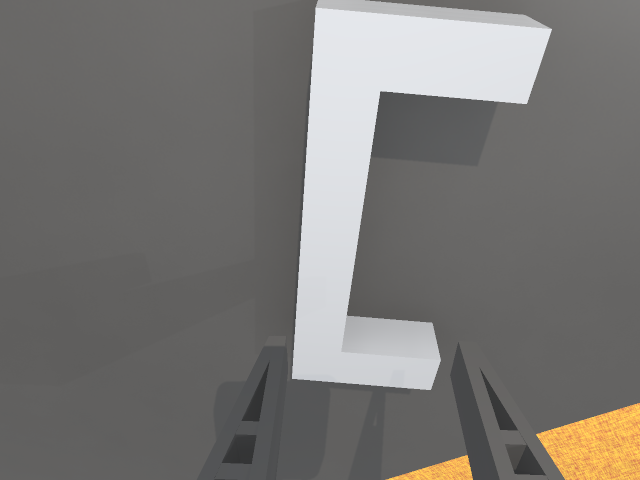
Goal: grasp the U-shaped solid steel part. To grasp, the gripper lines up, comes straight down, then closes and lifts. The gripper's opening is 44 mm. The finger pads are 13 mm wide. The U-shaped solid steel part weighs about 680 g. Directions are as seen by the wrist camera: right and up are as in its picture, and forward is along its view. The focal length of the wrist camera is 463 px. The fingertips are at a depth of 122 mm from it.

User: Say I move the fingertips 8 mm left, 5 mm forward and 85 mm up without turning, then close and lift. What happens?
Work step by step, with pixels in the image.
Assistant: Open fingertips: (260, 40) and (420, 42)
Their height above the table: 12 mm
Way in: a finger hits the U-shaped solid steel part at (439, 75).
Answer: A finger hits the U-shaped solid steel part on the way in.
